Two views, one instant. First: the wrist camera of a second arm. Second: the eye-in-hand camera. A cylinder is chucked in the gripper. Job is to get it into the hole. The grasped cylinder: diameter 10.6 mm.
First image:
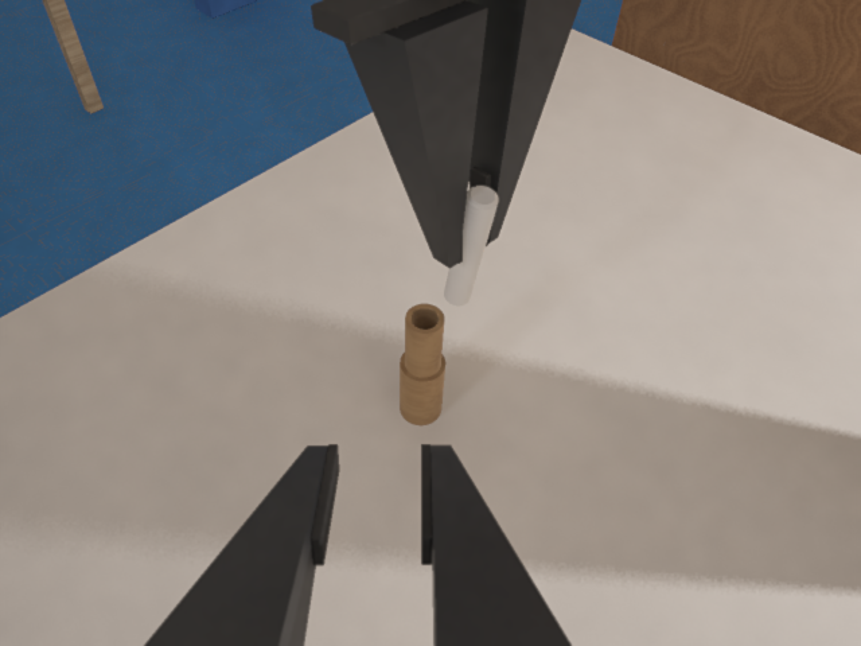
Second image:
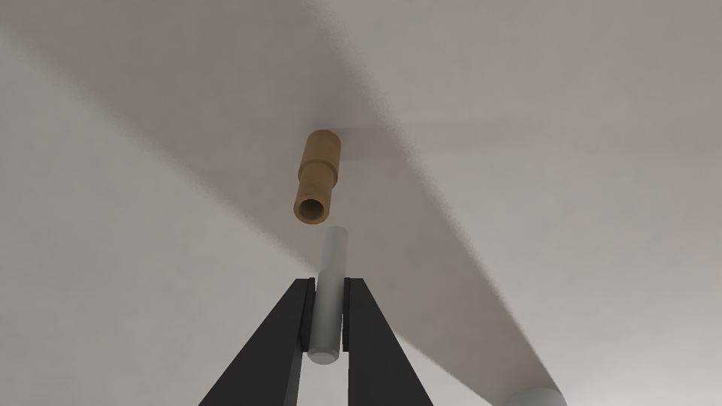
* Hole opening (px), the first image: (424, 318)
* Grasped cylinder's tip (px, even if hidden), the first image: (456, 296)
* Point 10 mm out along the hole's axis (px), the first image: (425, 301)
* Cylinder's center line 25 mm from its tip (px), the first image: (467, 256)
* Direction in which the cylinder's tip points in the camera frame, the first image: [-0.12, 0.54, 0.83]
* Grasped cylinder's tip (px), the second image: (337, 232)
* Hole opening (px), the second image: (311, 210)
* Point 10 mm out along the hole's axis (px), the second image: (308, 223)
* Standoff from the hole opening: 0.0088 m
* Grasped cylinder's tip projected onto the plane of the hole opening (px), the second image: (338, 220)
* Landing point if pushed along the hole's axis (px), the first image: (455, 311)
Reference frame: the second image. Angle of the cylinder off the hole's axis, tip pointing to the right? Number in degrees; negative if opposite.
0
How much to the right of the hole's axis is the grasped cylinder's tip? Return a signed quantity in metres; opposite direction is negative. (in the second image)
0.0122
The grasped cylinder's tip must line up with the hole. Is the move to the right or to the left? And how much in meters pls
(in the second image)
Left, 0.0122 m
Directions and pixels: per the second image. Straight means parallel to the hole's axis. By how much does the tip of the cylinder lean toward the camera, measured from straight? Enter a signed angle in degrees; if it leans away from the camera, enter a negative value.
9°
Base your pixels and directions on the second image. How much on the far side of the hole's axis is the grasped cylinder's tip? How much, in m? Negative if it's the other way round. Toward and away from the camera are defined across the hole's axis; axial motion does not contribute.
0.0036
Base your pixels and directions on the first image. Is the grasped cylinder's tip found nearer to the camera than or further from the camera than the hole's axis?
Further
